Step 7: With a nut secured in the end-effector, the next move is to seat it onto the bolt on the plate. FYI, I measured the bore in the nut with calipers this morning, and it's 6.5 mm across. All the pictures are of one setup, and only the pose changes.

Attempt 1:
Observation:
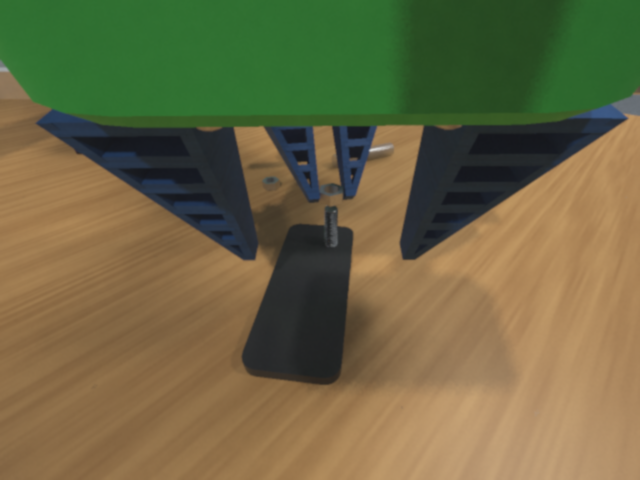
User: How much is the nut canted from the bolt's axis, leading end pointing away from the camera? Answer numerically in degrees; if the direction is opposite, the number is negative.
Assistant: 0

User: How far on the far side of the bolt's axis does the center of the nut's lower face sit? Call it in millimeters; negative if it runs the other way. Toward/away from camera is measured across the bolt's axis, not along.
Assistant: 0.0
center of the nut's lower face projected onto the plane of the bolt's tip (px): (331, 208)
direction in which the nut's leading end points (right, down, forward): [0.01, 0.78, 0.62]

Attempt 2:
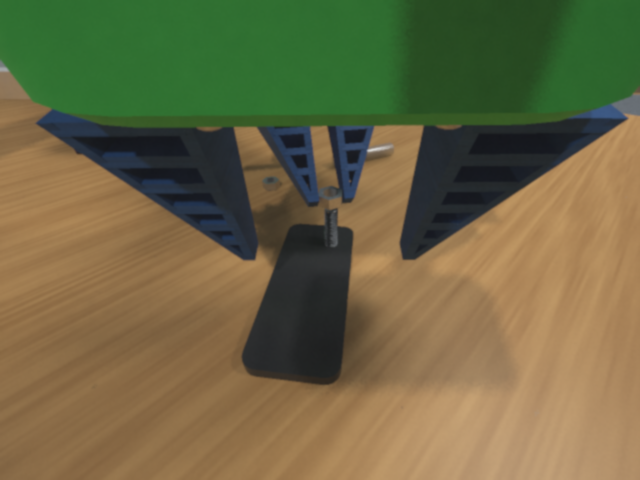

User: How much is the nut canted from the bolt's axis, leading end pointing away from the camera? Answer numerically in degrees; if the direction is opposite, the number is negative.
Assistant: 2

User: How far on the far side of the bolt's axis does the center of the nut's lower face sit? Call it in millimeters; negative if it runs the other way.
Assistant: 0.0
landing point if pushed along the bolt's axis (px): (330, 208)
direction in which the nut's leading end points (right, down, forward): [0.02, 0.76, 0.65]

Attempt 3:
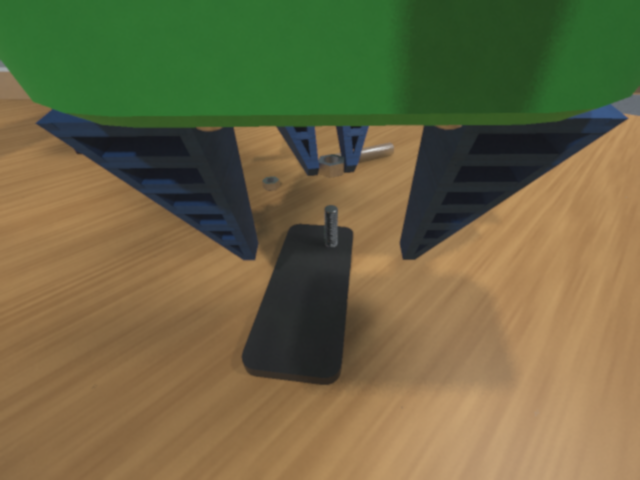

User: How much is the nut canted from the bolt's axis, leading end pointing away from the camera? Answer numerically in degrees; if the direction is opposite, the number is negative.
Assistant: 0

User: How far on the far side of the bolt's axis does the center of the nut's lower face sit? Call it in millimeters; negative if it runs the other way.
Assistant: 0.0
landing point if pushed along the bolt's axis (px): (331, 208)
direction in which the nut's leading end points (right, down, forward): [0.02, 0.78, 0.62]

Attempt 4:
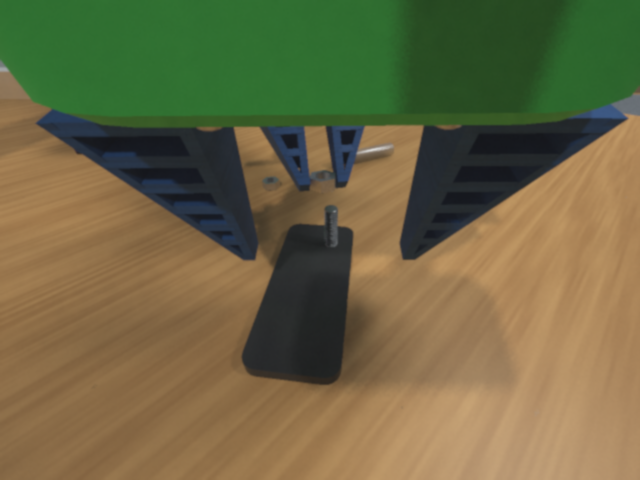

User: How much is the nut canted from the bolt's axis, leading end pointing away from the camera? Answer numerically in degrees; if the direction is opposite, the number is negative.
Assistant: -3

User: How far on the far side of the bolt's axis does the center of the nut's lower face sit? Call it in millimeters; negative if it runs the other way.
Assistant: -3.2
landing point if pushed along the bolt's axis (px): (323, 212)
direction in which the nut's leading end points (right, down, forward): [0.02, 0.81, 0.58]

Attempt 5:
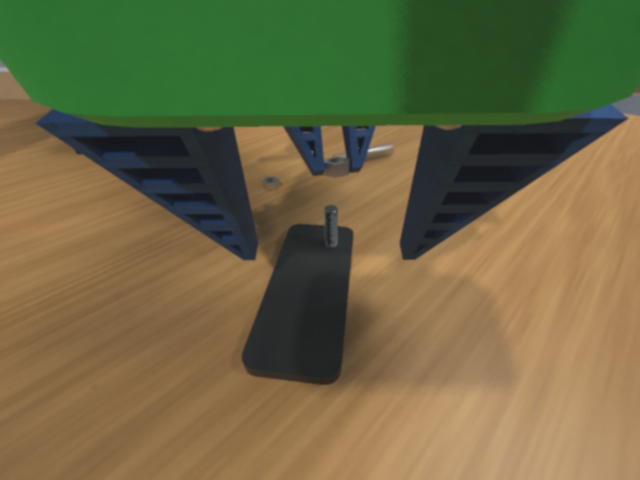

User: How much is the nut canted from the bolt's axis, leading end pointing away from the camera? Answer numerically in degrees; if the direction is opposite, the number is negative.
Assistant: -10

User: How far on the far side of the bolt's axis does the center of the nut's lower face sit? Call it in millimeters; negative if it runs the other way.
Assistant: -0.4
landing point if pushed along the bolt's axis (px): (336, 208)
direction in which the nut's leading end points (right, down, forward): [0.04, 0.88, 0.48]
